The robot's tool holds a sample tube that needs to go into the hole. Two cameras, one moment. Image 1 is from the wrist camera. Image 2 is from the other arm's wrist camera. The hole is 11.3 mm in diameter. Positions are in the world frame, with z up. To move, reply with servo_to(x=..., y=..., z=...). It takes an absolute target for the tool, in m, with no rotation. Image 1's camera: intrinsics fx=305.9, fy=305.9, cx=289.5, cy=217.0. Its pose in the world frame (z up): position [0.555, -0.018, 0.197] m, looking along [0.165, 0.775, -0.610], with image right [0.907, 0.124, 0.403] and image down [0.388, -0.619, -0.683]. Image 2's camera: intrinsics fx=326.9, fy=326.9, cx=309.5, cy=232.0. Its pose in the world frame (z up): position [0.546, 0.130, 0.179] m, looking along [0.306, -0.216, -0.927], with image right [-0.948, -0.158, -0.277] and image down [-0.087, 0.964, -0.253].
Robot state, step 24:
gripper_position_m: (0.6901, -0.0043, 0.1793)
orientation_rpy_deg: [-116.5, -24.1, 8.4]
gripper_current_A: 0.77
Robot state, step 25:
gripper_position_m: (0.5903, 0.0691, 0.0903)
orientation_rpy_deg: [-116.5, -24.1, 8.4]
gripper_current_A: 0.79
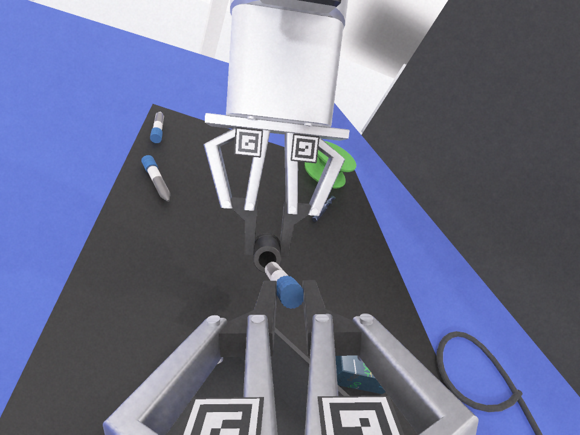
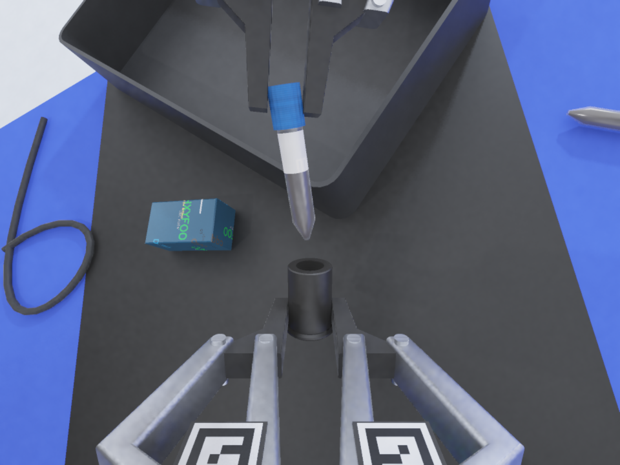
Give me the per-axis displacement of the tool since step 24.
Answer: (-0.0998, 0.0734, -0.0890)
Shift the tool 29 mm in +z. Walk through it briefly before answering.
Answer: Now at (0.5903, 0.0691, 0.0903)
Move by (0.0000, 0.0000, 0.0290)
x: 0.5903 + 0.0000 = 0.5903
y: 0.0691 + 0.0000 = 0.0691
z: 0.0903 + 0.0290 = 0.1193
Answer: servo_to(x=0.5903, y=0.0691, z=0.1193)
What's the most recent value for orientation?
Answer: [-116.5, -24.1, 8.4]
